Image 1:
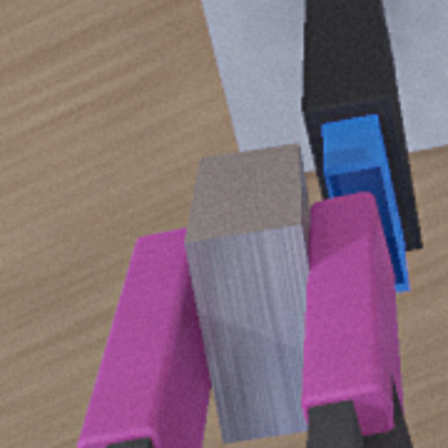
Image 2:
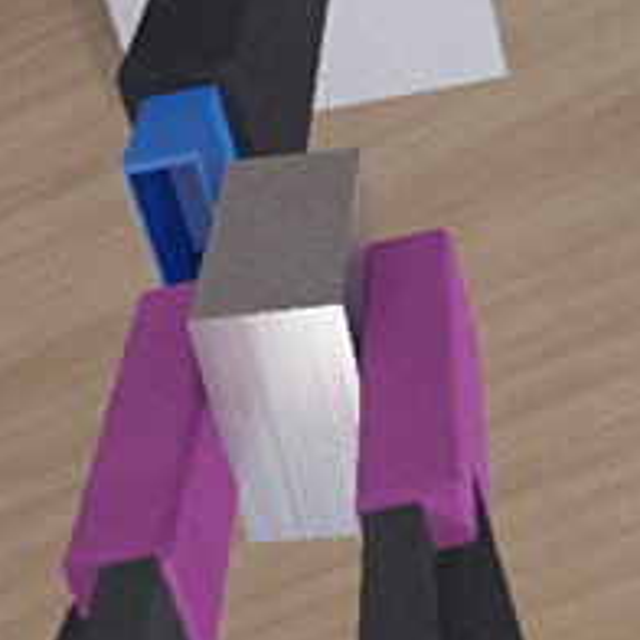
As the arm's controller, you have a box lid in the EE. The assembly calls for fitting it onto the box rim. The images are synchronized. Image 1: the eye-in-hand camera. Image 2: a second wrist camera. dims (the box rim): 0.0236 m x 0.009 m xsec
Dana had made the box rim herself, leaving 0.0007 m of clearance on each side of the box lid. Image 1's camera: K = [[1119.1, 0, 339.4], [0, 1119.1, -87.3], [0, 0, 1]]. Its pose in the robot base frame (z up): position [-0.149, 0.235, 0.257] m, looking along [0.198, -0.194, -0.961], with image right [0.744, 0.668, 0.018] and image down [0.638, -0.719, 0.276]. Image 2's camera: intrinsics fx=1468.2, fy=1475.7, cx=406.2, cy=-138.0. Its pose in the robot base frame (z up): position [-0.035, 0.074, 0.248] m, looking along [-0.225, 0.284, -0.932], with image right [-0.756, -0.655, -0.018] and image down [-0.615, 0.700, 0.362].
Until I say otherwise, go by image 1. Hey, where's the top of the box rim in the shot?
(367, 230)
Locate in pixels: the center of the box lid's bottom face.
(265, 238)
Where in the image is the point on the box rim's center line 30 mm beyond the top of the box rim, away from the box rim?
(377, 359)
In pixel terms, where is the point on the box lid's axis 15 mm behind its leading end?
(263, 293)
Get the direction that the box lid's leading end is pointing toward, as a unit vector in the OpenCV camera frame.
[-0.04, -0.22, 0.98]
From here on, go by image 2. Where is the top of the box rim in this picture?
(186, 243)
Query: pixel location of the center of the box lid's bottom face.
(318, 258)
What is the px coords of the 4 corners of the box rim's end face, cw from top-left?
(120, 164), (197, 150), (249, 319), (176, 331)
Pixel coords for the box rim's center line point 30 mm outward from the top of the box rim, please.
(137, 431)
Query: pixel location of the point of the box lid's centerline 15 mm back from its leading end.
(304, 354)
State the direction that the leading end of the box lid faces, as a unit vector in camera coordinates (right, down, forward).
[0.04, -0.42, 0.91]
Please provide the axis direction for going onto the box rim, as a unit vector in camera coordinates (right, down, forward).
[0.02, -0.36, 0.93]
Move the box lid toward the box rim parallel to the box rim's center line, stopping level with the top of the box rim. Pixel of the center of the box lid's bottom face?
(319, 245)
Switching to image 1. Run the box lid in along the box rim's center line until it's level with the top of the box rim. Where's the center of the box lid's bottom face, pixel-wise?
(266, 229)
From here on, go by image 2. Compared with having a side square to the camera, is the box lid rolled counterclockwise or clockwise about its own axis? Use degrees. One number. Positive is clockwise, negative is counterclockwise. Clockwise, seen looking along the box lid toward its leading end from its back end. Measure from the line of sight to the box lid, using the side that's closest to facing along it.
-17
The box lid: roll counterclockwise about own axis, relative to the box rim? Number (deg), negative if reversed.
-3
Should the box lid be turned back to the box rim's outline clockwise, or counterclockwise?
counterclockwise
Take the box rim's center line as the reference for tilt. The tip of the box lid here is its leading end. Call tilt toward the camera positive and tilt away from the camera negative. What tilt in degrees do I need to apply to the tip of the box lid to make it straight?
-4°
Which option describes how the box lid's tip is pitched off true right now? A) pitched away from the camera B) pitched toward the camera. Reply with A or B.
B
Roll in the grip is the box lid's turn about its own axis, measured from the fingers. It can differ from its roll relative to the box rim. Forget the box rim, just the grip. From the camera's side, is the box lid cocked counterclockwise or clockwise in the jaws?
clockwise
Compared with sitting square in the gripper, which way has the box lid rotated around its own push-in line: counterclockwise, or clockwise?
It has rotated clockwise, by 5 degrees.
